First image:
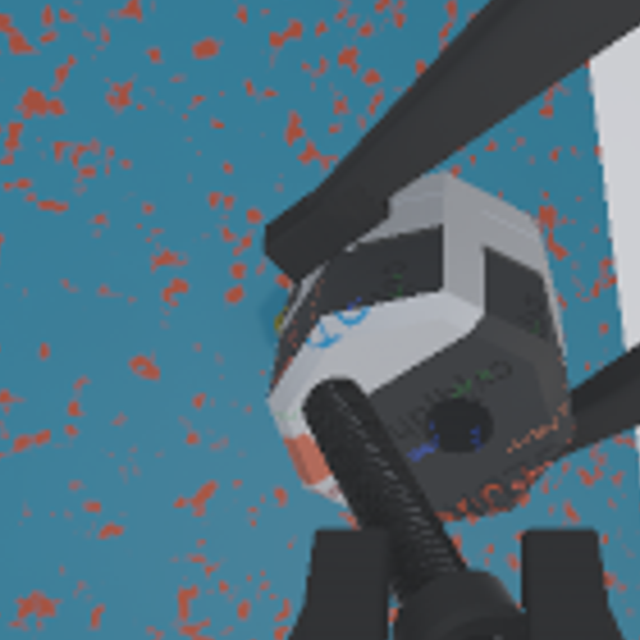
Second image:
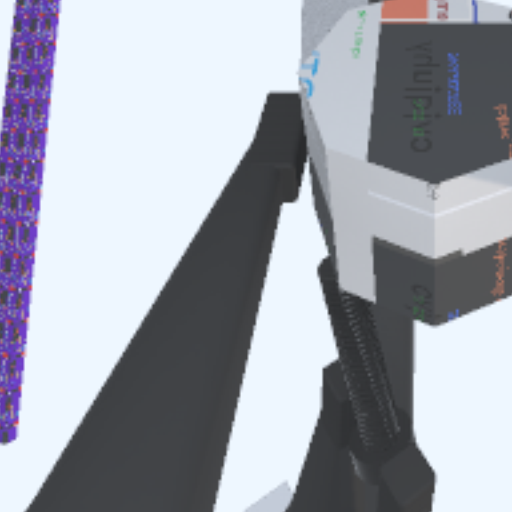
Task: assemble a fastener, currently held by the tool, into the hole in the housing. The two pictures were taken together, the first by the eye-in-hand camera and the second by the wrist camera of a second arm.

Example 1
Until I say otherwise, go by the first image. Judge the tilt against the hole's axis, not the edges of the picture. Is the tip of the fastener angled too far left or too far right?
Too far left
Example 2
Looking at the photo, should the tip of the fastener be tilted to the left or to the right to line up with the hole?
To the right.
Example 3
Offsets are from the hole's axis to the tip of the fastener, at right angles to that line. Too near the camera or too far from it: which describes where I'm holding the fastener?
Too near the camera.
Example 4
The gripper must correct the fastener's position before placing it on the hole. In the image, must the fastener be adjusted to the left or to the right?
To the right
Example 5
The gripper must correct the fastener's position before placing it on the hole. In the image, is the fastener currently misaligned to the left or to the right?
To the left
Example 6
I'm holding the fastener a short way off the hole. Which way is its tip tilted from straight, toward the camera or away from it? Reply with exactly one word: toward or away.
away
